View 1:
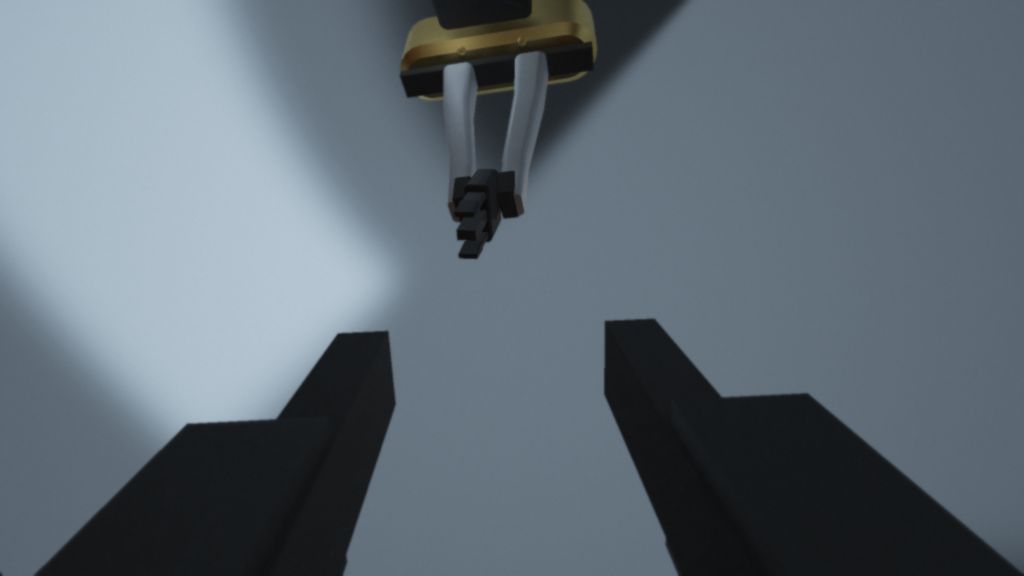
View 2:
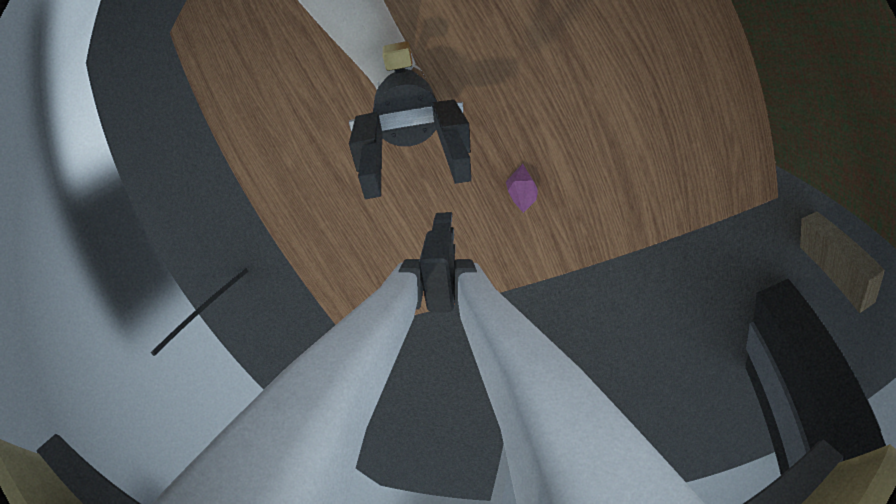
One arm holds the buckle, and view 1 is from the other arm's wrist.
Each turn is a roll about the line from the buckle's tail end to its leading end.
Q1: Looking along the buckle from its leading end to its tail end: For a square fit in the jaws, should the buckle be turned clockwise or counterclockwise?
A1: counterclockwise
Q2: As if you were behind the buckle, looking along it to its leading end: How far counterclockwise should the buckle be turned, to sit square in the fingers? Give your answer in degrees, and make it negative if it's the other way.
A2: -6
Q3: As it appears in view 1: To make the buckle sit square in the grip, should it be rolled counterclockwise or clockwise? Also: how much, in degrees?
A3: 6° counterclockwise
